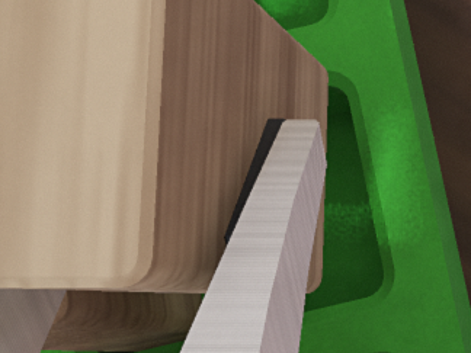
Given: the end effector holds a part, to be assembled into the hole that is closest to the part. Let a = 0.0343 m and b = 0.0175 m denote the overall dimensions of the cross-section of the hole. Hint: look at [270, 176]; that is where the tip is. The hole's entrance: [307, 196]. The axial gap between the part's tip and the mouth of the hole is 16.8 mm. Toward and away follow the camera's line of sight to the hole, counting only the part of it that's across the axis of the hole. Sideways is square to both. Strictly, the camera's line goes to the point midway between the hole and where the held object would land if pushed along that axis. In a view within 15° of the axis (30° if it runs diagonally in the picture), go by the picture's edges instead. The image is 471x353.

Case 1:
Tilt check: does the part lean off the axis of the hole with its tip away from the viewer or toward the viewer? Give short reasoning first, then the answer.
If it were straight, the part would be seen about 19° from end-on
It's seen about 17° from end-on
Its tail end leans 19 - 17 = 2° toward the viewer, so its tip points away from the viewer
So: Away
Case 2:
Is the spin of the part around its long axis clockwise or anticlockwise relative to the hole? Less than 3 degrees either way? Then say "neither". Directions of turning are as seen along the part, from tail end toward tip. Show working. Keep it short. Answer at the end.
Across its tip, its midline runs from [265, 288] to [274, 68]
Matched to the hole, that would run from [291, 284] to [248, 70]
So it's rolled about 13° clockwise
So: Clockwise
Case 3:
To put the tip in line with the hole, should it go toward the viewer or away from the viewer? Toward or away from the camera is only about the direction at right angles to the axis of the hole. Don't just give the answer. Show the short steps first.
Tip at [270, 176], hole at [307, 196]
Gap along the axis ≈ 16.8 mm
Pushed straight in, it lands at [300, 194]
Its miss has a component of 6.6 px away from the viewer
Scale that way ≈ 6.33 px/mm
Offset = 6.6 / 6.33 = 1.0 mm
So: Toward
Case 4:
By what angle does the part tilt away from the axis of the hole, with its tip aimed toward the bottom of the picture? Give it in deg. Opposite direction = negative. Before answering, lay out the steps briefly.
Tip at [270, 176]
50 mm back along its center line: [120, 114]
If it were straight, that would be at [119, 88]
The difference has a component of 21.9 px toward the bottom of the picture
At about 10.86 px/mm, that's 21.9 / 10.86 = 2.0 mm
Its tail end leans asin(2.0 / 50) = 2° that way, so its tip points toward the top of the picture
So: -2
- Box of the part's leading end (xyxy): [214, 68, 323, 288]
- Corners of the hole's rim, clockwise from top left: [232, 103], [342, 78], [385, 291], [272, 318]
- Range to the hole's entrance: 17.2 cm
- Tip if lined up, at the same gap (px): [277, 178]
